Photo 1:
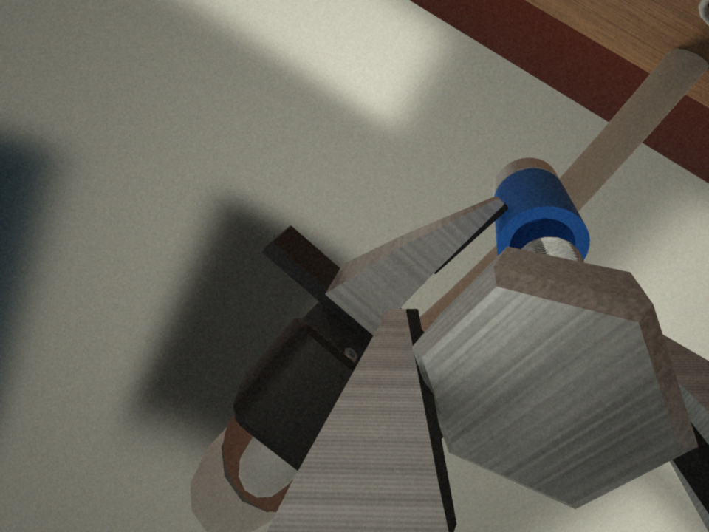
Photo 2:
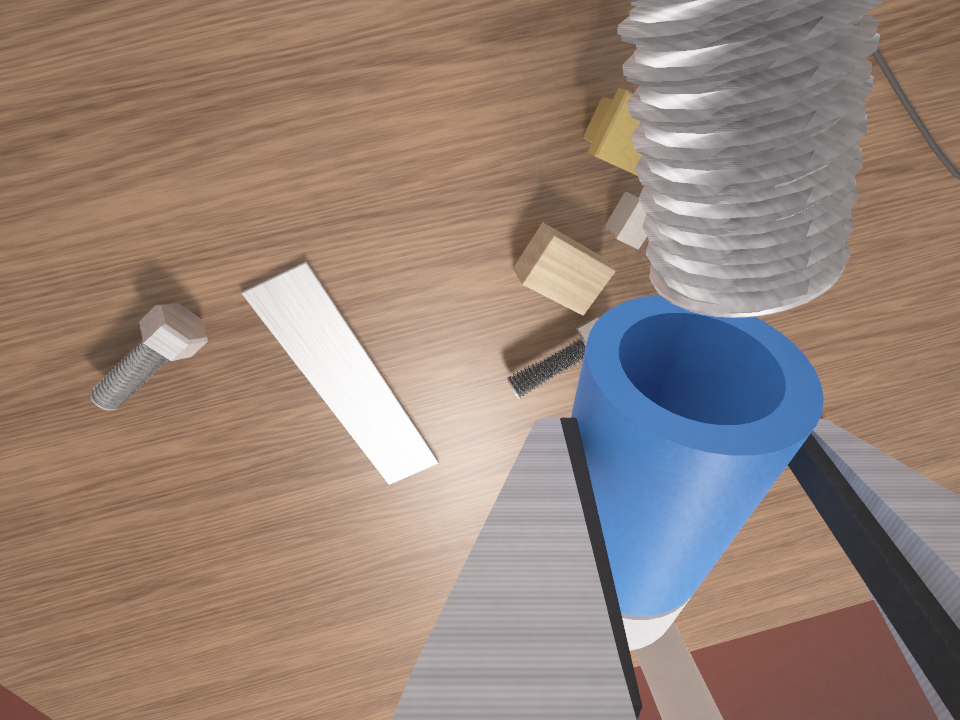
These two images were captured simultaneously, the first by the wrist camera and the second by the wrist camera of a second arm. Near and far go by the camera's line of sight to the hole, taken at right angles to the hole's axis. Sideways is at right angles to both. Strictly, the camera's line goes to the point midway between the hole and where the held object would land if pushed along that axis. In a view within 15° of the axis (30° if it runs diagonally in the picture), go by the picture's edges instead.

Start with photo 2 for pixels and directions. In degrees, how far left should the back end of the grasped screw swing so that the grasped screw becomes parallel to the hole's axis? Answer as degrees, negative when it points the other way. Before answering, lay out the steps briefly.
Tip at (740, 266)
10 mm back along its center line: (740, 158)
If it were straight, that would be at (788, 155)
The difference has a component of 43.5 px left
At about 14.02 px/mm, that's 43.5 / 14.02 = 3.1 mm
Its back end leans asin(3.1 / 10) = 18° that way, so its tip points right
=> -18
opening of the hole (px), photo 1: (541, 246)
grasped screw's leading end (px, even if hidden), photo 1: (548, 266)
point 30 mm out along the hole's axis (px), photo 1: (559, 307)
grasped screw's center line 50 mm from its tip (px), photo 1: (540, 340)
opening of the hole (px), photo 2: (699, 362)
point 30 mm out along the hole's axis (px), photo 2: (842, 30)
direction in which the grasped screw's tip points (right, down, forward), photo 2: [0.30, 0.73, 0.61]
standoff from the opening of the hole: 11.7 mm
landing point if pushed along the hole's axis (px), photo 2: (700, 361)
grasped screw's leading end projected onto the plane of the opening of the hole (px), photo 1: (542, 245)
